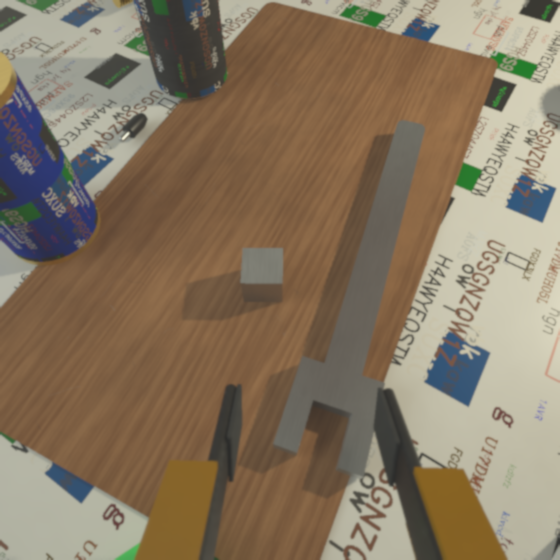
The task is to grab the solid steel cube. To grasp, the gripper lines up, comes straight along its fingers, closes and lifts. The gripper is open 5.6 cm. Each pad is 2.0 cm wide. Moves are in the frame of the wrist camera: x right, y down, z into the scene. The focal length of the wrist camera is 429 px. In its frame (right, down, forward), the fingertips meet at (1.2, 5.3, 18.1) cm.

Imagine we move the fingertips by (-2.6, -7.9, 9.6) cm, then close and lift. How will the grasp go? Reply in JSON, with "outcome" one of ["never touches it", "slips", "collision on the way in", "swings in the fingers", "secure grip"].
{"outcome": "secure grip"}

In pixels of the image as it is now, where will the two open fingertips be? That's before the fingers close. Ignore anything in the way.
(214, 238) and (301, 240)
